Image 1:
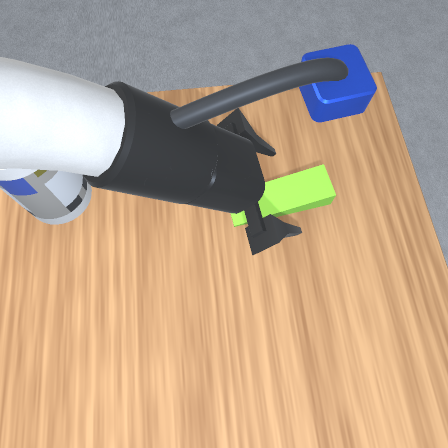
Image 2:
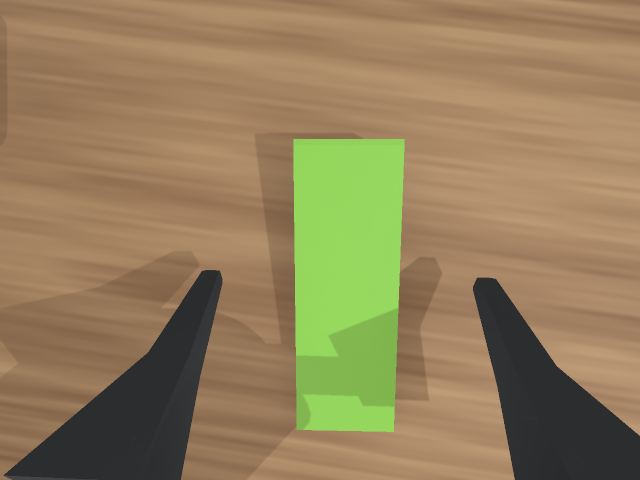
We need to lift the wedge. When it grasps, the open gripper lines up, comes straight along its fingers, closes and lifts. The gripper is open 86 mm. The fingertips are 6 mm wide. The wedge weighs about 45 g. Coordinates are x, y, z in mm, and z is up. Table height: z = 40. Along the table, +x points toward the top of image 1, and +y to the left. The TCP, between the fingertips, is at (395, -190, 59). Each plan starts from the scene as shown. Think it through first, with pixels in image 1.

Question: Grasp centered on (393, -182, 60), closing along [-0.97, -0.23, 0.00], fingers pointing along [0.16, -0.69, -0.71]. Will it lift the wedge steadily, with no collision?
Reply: Open fingertips: (267, 156) and (290, 230)
Their height above the table: 20 mm
Way in: clear.
Between the pads: nothing. They close 7 mm short of it.
Answer: No.

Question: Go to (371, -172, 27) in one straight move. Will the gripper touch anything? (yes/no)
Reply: Path of the gripper's tip: (286, 190) to (266, 224)
Height above the table: 19 mm to -13 mm
After 25 mm, a finger hits the table at (285, 252).
Answer: yes

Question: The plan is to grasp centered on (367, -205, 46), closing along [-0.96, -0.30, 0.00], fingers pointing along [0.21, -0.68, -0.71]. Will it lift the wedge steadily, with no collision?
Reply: Open fingertips: (286, 185) and (316, 259)
Their height above the table: 6 mm
Way in: a finger hits the wedge at (277, 184).
Answer: No.
